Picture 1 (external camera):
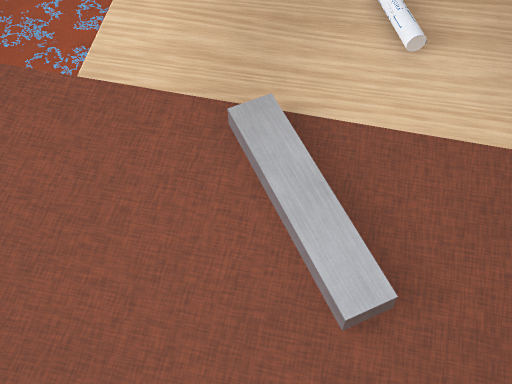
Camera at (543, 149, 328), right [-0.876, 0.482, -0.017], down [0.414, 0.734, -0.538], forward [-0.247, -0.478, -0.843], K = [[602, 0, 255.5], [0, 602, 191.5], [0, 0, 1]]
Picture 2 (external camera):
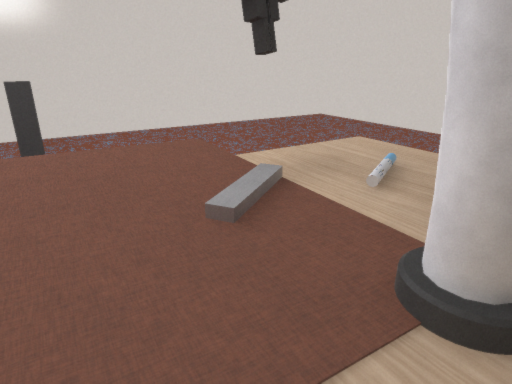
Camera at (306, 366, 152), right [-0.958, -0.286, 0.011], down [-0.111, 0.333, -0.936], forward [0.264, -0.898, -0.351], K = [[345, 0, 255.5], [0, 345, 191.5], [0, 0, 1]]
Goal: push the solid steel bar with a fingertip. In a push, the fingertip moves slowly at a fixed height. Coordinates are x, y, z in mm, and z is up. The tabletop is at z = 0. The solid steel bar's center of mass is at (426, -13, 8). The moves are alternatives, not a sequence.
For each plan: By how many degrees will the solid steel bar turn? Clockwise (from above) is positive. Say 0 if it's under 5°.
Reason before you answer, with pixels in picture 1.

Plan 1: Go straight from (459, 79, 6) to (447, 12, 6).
Center of mass: (303, 200)
Path: (339, 352) to (294, 246)
Looking along the push, its line passes 16 mm left of the center of mass.
The fingertip meets that side 84° from head-on, so it slides along it, and the force ends up near the center of mass.
Answer: 0

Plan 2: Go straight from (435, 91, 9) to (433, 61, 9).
Center of mass: (303, 200)
Path: (389, 350) to (361, 301)
Looking along the push, its line passes 1 mm left of the center of mass.
That leaves almost no lever to turn it.
Answer: 0

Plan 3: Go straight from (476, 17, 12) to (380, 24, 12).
Center of mass: (303, 200)
Path: (256, 270) to (399, 210)
Looking along the push, its line passes 33 mm right of the center of mass.
Pushing on the right turns it counterclockwise.
Answer: -45

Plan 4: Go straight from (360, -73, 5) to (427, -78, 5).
Center of mass: (303, 200)
Path: (338, 100) to (251, 132)
Looking along the push, its line passes 65 mm right of the center of mass.
Pushing on the right turns it counterclockwise.
Answer: -20

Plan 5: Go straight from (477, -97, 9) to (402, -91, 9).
Center of mass: (303, 200)
Path: (172, 138) to (274, 102)
Looking along the push, its line passes 80 mm left of the center of mass.
Pushing on the left turns it clockwise.
Answer: 22
